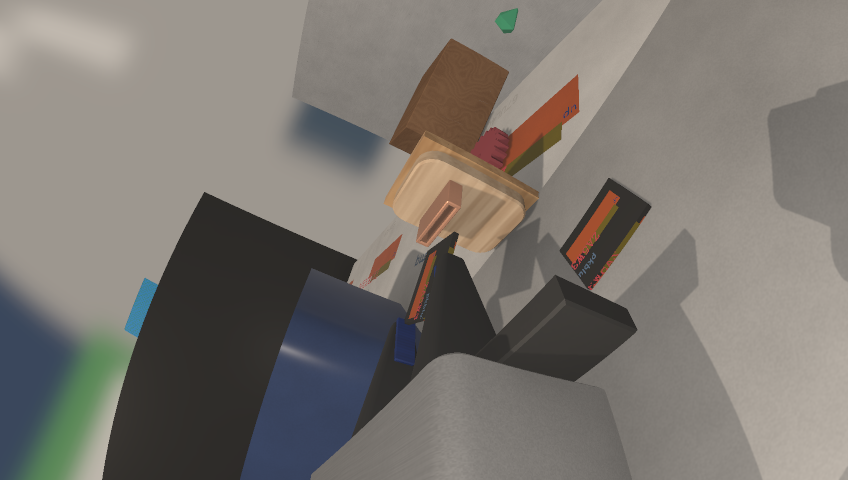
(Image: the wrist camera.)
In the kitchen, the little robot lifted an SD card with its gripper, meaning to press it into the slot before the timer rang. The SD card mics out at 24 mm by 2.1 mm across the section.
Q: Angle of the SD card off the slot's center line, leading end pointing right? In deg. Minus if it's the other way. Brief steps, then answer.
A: Leading end at (442, 242)
30 mm back along its center line: (418, 316)
If it were straight, that would be at (433, 309)
The difference has a component of 13.9 px left
At about 2.95 px/mm, that's 13.9 / 2.95 = 4.7 mm
Its tail end leans asin(4.7 / 30) = 9° that way, so its leading end points right
Answer: 9

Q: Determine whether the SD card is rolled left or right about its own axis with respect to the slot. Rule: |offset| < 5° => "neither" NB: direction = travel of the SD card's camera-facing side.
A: neither

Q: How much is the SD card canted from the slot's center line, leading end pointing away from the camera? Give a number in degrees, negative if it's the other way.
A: -16

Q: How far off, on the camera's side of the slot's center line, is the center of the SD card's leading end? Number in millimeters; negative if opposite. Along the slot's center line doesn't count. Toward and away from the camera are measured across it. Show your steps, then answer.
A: Leading end at (442, 242), slot at (437, 226)
Gap along the axis ≈ 11.1 mm
Pushed straight in, it lands at (444, 222)
Its miss has a component of 4.6 px toward the camera
Scale that way ≈ 1.76 px/mm
Offset = 4.6 / 1.76 = 2.6 mm
Answer: 2.6
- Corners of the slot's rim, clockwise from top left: (449, 206), (454, 208), (426, 244), (420, 241)
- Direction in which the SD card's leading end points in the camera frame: [0.29, -0.85, 0.43]
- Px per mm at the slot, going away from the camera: 1.7
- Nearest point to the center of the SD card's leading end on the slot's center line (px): (434, 246)
